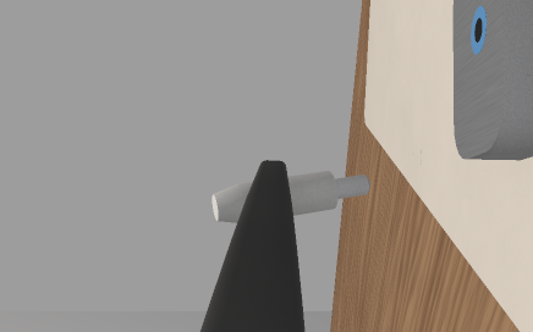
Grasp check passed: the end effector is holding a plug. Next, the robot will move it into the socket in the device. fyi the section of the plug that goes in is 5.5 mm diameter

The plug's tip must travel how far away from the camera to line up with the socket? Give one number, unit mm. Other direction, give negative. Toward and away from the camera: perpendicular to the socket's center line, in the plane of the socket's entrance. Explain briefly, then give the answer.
Tip at [367, 184], socket at [478, 30]
Gap along the axis ≈ 23.4 mm
Pushed straight in, it lands at [451, 185]
Its miss has a component of 18.9 px farther from the camera
Scale that way ≈ 1.16 px/mm
Offset = 18.9 / 1.16 = 16.3 mm
Answer: -16.3
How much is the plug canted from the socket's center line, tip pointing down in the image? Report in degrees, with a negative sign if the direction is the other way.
-7
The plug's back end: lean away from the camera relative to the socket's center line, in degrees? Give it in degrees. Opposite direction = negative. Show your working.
If it were straight, the plug would be seen about 82° from end-on
It's seen about 66° from end-on
Its back end leans 82 - 66 = 16° closer to the camera, so its tip points farther from the camera
Answer: -16
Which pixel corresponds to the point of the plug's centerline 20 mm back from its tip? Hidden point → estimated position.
[298, 194]
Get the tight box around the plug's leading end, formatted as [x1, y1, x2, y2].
[364, 177, 370, 191]
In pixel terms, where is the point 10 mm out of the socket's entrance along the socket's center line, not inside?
[437, 29]
